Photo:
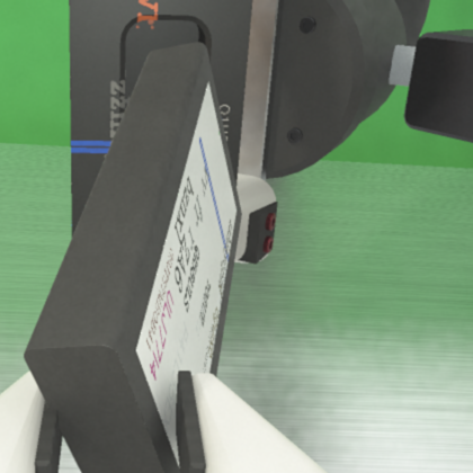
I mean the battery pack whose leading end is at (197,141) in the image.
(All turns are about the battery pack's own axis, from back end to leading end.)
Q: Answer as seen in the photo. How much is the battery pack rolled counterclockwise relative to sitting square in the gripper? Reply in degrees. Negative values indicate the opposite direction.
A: 17
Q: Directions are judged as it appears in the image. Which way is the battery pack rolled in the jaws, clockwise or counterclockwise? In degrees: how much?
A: Counterclockwise, 17 degrees
